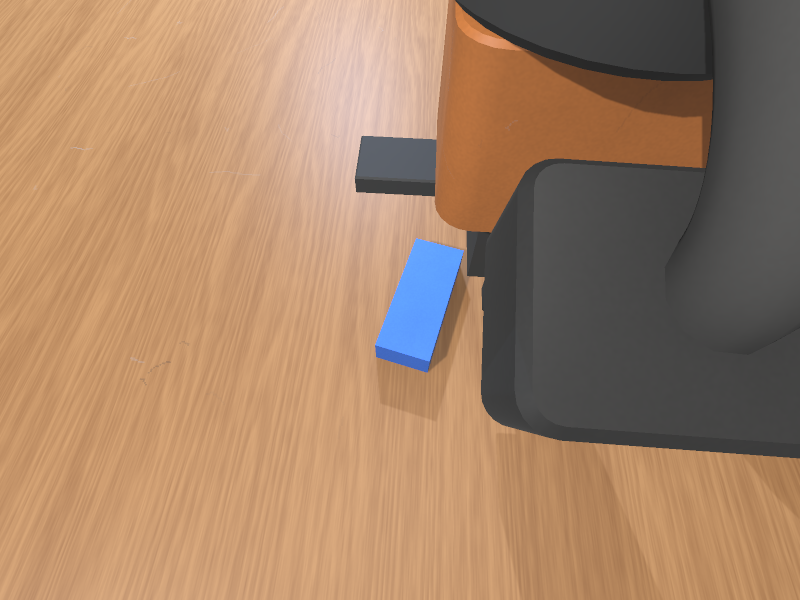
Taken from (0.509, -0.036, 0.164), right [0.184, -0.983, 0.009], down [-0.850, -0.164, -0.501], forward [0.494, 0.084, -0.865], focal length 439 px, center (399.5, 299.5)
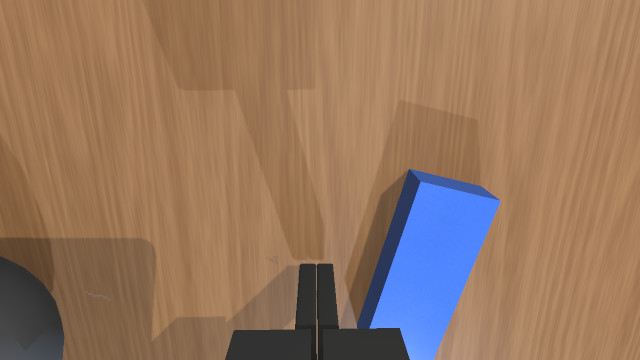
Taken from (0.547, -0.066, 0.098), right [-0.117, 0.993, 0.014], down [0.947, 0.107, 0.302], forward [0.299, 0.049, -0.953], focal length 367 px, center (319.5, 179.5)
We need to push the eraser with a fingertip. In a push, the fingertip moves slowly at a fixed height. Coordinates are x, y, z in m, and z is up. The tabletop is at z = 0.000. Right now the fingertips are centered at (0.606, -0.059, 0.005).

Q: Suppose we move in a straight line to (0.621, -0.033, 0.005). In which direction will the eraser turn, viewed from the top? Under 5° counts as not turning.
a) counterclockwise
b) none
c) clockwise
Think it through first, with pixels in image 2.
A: The push goes from (316, 278) to (393, 330).
In image 2, it goes mostly right.
The center of mass is at (420, 270).
The push's line passes below the center of mass.
Pushing right, below the center of mass, turns it counterclockwise.
Answer: a
